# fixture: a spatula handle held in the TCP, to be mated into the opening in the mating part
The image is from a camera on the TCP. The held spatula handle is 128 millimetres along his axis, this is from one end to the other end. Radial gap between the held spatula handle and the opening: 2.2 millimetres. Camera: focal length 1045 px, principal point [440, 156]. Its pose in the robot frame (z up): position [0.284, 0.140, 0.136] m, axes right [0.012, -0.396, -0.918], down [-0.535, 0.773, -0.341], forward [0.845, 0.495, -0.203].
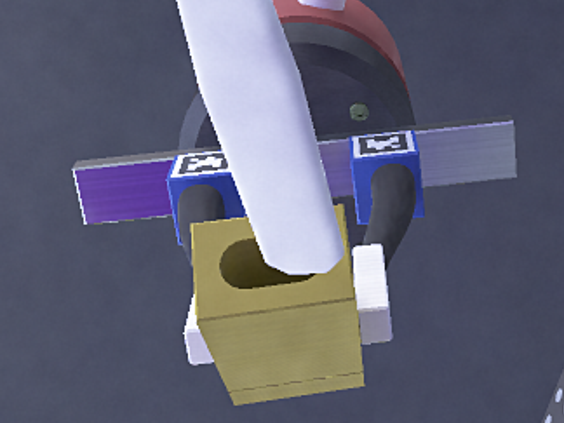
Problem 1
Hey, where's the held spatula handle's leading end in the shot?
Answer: [308, 266]
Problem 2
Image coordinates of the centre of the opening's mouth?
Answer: [271, 260]
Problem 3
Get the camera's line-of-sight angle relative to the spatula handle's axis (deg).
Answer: 32 degrees
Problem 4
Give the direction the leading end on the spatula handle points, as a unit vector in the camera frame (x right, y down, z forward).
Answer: [0.06, 0.59, 0.81]
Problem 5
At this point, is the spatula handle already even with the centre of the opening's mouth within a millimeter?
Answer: no
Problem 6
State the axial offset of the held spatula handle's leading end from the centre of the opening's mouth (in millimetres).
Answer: 5.8 mm
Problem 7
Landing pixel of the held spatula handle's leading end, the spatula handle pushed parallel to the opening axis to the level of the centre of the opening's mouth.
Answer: [310, 281]
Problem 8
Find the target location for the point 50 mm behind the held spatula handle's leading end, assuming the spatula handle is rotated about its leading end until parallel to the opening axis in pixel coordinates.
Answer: [274, 86]
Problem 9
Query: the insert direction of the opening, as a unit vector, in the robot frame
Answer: [0.47, 0.83, -0.31]
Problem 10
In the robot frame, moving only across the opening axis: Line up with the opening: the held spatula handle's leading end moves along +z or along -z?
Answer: +z
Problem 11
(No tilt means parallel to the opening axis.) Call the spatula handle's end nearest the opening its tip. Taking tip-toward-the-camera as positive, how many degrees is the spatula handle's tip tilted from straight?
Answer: 7 degrees
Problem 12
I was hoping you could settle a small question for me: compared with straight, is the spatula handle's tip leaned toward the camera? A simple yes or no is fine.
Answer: Yes
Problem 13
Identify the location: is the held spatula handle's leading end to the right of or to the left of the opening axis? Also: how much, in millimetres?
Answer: right, 5.3 mm
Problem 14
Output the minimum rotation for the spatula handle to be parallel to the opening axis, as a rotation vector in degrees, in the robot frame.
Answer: [5, -4, -5]
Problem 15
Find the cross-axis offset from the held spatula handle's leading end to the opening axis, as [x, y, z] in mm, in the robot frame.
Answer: [2.9, 0.9, 6.7]
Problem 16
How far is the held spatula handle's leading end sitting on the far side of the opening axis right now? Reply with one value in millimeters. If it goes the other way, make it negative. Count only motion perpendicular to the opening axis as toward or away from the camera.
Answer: -5.1
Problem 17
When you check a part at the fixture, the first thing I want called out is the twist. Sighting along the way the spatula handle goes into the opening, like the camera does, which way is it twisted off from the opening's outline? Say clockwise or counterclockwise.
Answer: clockwise
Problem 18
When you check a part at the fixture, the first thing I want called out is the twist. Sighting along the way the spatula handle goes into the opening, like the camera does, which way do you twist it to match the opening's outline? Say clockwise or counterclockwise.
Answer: counterclockwise
